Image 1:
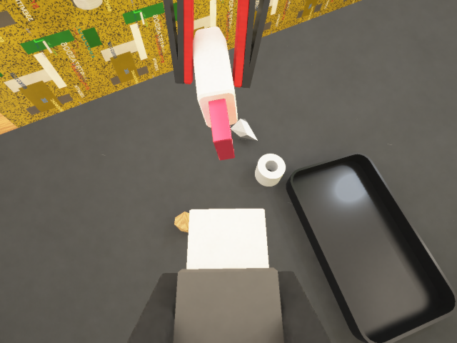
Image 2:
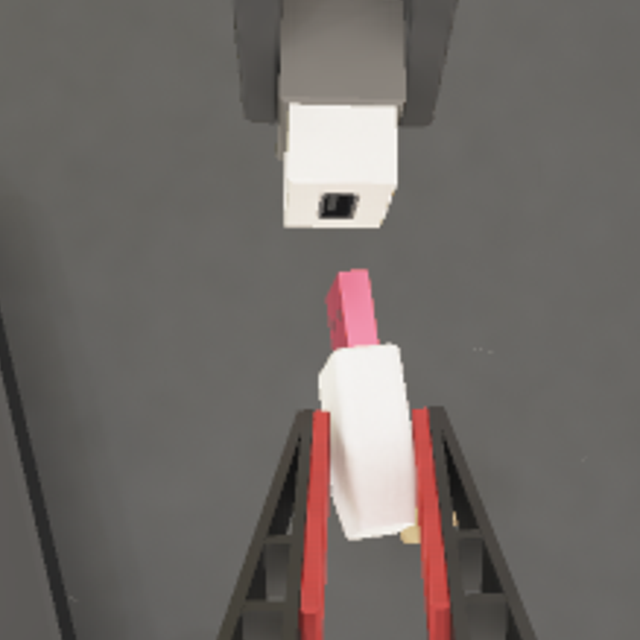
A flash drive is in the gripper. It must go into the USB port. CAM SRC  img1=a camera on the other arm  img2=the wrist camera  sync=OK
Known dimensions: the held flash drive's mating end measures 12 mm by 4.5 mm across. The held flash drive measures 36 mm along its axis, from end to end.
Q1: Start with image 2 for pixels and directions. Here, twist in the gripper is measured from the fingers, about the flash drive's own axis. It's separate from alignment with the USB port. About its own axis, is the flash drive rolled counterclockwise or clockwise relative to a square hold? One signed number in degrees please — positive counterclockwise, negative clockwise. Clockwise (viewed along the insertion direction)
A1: -11
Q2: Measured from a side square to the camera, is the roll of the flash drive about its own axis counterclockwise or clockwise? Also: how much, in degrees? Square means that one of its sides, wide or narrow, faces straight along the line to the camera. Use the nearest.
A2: clockwise, 13°
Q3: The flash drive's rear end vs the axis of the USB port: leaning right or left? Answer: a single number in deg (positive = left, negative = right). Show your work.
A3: Leading end at (346,283)
30 mm back along its center line: (373,484)
If it were straight, that would be at (347,488)
The difference has a component of 25.8 px right
At about 7.05 px/mm, that's 25.8 / 7.05 = 3.7 mm
Its rear end leans asin(3.7 / 30) = 7° that way, so its leading end points left
=> -7
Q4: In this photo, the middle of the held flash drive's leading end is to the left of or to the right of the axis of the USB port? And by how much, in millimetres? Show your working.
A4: Leading end at (346,283), USB port at (337,206)
Gap along the axis ≈ 16.0 mm
Pushed straight in, it lands at (345,184)
Its miss has a component of 7.4 px right
Scale that way ≈ 6.16 px/mm
Offset = 7.4 / 6.16 = 1.2 mm
=> right, 1.2 mm
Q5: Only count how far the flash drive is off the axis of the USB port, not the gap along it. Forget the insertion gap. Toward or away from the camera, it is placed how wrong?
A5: Too much toward the camera
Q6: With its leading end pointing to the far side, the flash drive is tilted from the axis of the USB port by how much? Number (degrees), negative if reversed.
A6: 4
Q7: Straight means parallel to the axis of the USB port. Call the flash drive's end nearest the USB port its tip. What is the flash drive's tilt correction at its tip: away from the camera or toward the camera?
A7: The tip needs 4° toward the camera.
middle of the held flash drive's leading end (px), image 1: (225,151)
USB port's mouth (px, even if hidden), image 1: (227,221)
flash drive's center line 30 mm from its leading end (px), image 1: (212,61)
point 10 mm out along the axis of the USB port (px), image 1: (226,187)
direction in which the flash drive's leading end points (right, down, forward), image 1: [0.13, 0.93, -0.34]
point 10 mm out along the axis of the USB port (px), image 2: (338,264)
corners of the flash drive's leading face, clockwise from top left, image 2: (338,271), (367,269), (353,295), (325,297)
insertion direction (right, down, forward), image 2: [-0.03, -0.94, 0.34]
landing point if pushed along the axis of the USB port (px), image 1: (225,210)
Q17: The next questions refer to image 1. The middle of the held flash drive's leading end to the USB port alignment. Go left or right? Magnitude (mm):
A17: right, 0.4 mm
